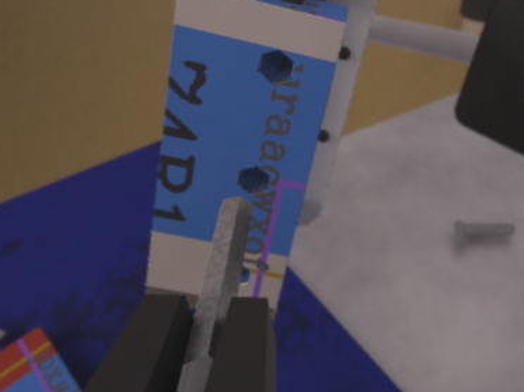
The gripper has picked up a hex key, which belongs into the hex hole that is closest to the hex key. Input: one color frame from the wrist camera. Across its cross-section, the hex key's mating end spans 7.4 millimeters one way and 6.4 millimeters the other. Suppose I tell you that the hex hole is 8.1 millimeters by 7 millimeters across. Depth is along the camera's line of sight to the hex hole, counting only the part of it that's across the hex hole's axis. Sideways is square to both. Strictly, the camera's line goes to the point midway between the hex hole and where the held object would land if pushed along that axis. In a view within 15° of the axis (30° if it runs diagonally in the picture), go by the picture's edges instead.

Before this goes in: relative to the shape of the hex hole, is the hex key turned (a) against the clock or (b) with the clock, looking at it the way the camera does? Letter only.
b
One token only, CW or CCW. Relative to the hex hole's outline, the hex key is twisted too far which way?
CW
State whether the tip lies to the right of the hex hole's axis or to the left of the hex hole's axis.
Left
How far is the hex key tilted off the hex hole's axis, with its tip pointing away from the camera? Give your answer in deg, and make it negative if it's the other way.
-9
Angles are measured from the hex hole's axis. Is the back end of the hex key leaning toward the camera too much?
No
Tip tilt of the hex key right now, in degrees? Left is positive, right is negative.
+8°
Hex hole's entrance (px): [253, 181]
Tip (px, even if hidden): [236, 206]
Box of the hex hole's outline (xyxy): [238, 167, 269, 194]
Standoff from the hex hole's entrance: 10 mm
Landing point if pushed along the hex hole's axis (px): [247, 180]
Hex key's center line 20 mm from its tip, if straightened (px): [209, 274]
